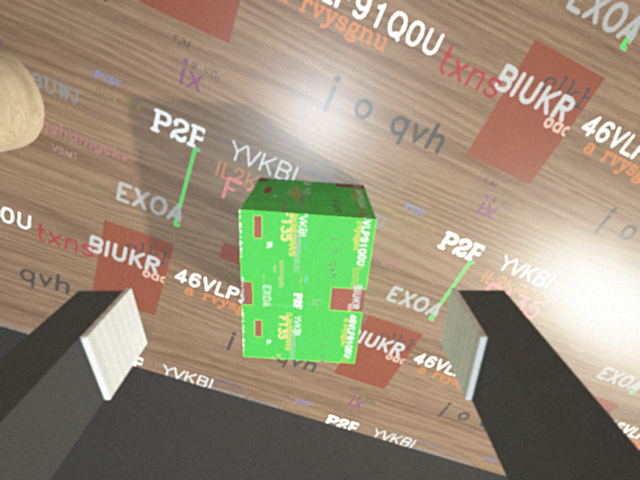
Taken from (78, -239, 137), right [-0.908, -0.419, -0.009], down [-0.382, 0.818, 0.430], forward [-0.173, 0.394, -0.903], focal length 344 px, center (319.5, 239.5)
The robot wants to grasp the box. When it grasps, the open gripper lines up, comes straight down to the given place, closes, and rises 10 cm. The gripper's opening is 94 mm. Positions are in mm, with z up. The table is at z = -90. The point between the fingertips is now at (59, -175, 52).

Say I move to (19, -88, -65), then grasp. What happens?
It's held firmly, and lifts cleanly.
